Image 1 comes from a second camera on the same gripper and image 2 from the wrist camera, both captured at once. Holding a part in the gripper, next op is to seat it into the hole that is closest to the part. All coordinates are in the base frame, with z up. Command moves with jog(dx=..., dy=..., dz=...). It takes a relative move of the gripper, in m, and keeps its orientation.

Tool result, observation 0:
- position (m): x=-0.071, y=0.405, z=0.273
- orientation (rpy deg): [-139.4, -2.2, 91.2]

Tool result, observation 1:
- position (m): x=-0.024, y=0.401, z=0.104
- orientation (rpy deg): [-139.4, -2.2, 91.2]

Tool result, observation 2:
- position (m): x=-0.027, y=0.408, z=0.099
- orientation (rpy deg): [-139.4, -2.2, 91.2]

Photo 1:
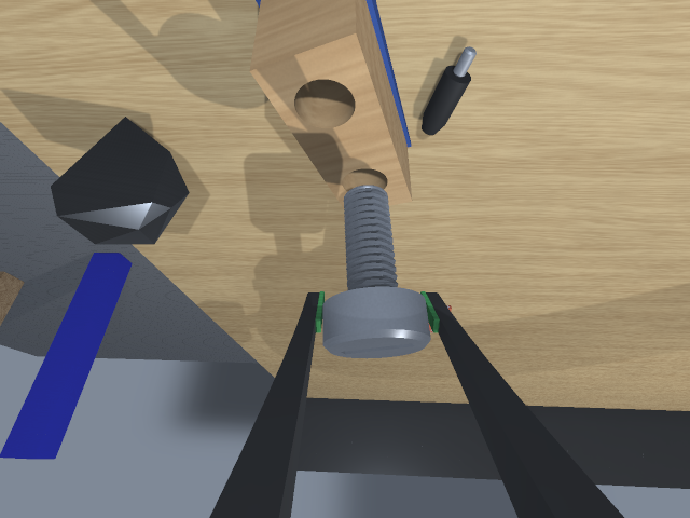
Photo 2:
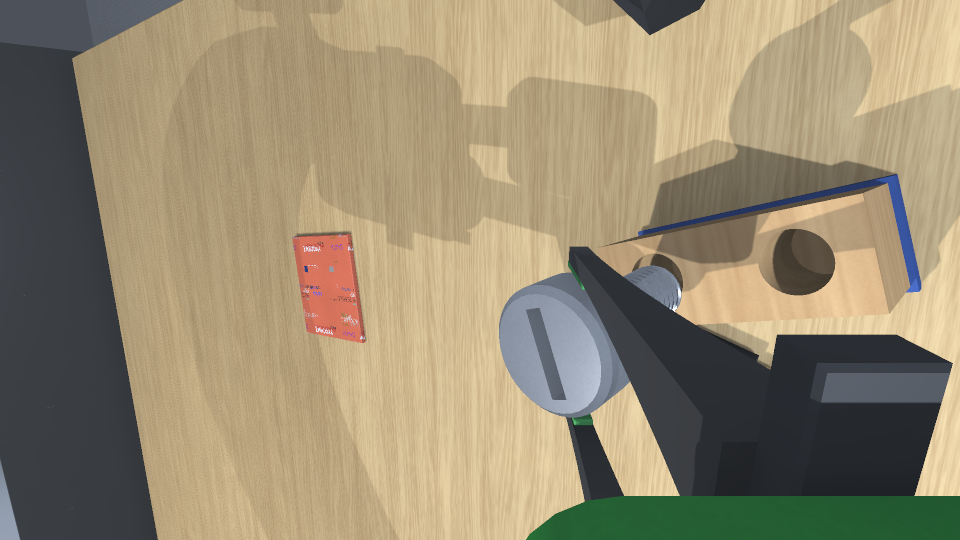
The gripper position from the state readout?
x=-0.027, y=0.408, z=0.099

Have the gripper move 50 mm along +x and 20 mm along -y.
jog(dx=0.050, dy=-0.020, dz=0.000)
